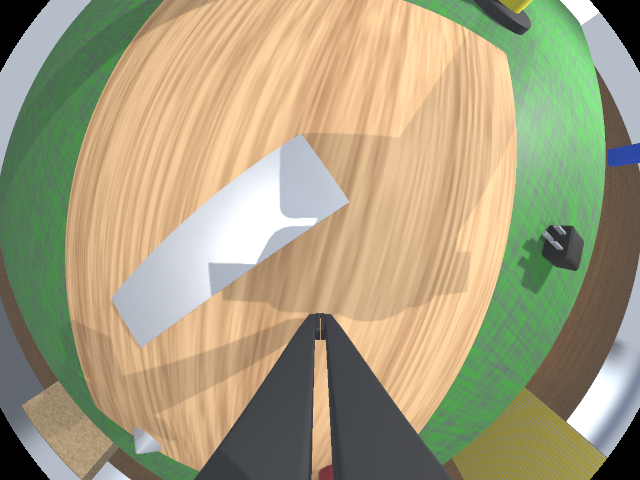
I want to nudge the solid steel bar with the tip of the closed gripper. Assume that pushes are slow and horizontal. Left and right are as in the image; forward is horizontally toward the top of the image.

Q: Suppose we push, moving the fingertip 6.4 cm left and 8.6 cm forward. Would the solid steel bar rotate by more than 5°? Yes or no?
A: Yes

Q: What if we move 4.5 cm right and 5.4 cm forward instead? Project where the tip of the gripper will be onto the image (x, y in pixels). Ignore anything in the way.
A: [406, 216]
